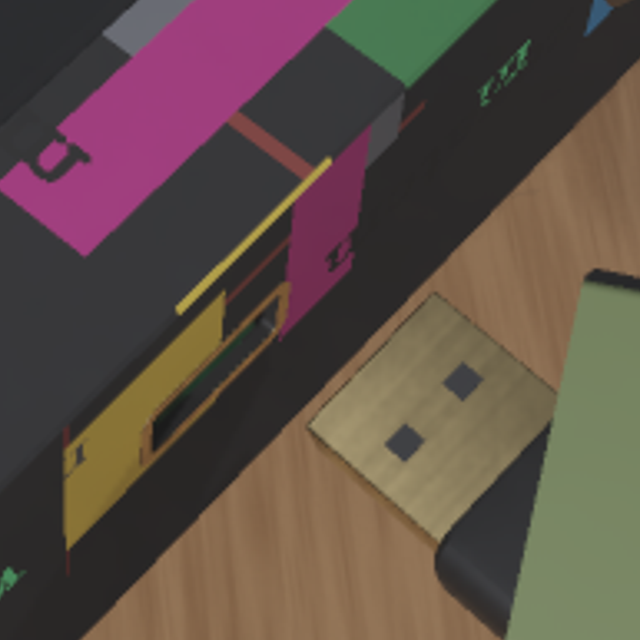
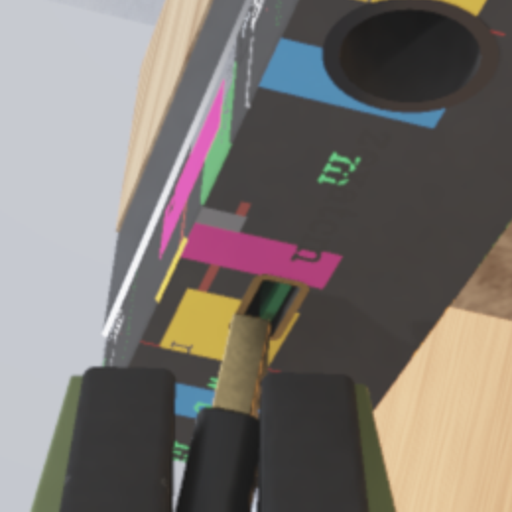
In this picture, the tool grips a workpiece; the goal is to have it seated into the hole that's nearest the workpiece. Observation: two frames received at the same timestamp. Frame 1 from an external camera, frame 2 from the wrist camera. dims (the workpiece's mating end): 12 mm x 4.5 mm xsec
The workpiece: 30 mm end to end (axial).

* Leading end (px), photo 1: (375, 369)
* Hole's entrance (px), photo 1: (215, 373)
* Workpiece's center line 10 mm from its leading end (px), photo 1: (490, 467)
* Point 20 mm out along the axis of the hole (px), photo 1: (458, 565)
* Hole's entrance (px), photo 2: (267, 308)
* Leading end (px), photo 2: (251, 339)
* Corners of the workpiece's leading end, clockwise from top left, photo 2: (233, 311), (271, 319), (268, 366), (232, 359)
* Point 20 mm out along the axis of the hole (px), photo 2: (257, 458)
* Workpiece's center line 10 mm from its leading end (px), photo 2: (234, 419)
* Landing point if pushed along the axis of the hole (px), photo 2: (255, 279)
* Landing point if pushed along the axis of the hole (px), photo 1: (274, 291)
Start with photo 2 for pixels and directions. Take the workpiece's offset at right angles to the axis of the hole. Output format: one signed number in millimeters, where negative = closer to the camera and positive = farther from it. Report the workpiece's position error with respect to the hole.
-6
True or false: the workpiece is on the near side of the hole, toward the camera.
True
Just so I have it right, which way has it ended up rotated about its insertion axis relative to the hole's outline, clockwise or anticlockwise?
Anticlockwise
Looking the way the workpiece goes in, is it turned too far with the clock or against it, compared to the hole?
Against it
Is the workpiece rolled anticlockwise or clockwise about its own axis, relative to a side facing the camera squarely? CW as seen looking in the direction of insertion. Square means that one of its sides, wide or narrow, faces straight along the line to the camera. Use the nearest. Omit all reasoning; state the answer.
Anticlockwise
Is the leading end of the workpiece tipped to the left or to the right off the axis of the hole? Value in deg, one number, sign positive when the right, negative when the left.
7.4
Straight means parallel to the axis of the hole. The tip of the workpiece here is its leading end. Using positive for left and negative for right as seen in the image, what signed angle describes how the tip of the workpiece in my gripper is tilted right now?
-7.4°
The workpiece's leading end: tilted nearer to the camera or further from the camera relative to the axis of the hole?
Nearer
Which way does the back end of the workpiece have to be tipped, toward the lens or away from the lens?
Toward the lens
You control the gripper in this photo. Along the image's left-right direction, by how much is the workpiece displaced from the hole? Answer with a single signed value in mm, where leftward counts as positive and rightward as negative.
+2 mm
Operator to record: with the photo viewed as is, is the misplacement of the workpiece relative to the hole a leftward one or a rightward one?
Leftward
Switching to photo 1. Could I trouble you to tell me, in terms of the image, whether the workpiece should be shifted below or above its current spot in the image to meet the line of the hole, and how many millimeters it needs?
Below, 6 mm
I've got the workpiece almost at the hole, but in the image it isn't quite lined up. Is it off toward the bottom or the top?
top
